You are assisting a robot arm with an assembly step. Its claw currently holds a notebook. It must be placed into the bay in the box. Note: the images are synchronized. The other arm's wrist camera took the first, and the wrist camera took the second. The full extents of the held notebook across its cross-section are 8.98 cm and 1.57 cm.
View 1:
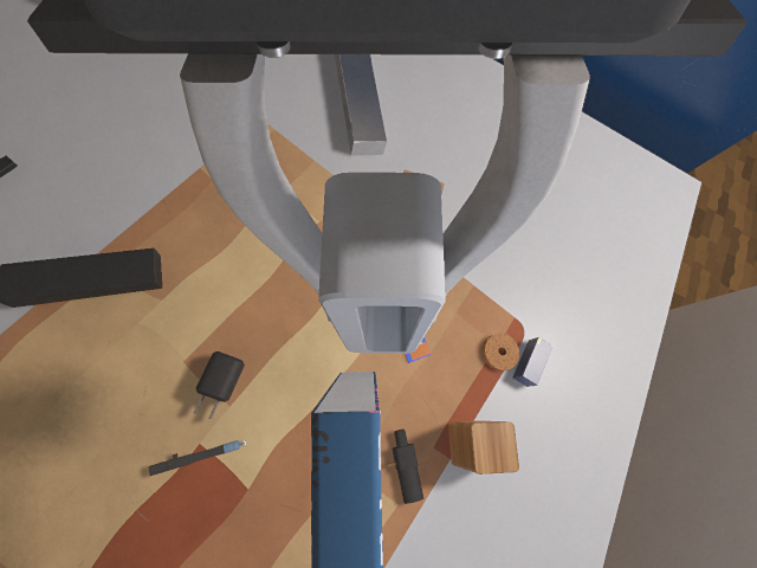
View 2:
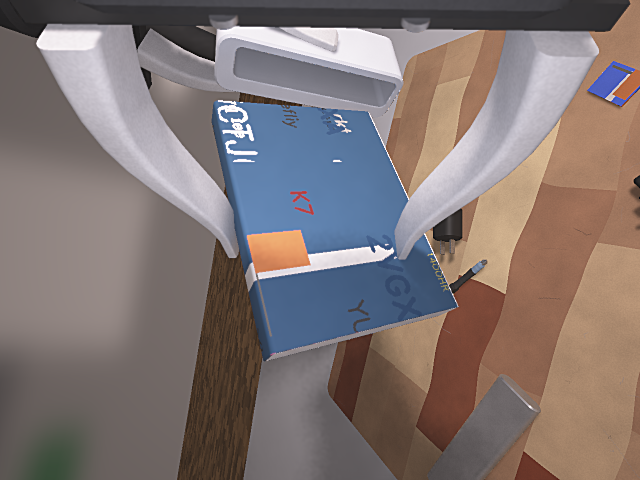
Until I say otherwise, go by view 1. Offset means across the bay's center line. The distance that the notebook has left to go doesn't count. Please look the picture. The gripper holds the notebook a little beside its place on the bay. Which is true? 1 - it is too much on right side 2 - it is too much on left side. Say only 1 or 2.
2

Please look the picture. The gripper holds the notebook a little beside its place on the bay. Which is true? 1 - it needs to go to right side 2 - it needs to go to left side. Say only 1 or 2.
1

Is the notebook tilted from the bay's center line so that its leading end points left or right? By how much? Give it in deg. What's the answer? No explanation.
Left, 2°

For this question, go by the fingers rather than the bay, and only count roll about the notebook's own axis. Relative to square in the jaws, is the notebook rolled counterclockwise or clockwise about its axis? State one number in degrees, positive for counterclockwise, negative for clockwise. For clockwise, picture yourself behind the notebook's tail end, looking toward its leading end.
-20

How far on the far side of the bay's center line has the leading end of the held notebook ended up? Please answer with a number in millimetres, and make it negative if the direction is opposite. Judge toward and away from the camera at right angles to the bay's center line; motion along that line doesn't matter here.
-11

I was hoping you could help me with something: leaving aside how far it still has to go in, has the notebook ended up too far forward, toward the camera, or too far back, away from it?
forward

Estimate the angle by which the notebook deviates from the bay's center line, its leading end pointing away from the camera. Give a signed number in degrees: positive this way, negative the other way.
-10

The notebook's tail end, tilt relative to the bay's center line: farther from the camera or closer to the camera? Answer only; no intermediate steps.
Farther
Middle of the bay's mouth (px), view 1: [387, 336]
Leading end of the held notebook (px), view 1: [353, 385]
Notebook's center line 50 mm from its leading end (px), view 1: [355, 545]
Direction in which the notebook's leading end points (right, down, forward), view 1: [-0.02, -0.99, 0.11]
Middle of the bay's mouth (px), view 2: [318, 81]
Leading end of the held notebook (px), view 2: [295, 117]
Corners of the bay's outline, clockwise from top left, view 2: [236, 46], [397, 84], [383, 108], [232, 77]
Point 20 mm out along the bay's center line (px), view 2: [322, 107]
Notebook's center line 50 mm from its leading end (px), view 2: [321, 191]
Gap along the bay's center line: 19 mm
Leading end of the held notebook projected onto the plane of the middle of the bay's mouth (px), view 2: [293, 93]
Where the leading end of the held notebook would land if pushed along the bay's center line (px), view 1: [355, 330]

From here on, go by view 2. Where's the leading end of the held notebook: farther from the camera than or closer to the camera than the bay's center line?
Farther

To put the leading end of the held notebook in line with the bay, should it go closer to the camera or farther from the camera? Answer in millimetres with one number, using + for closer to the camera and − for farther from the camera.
6
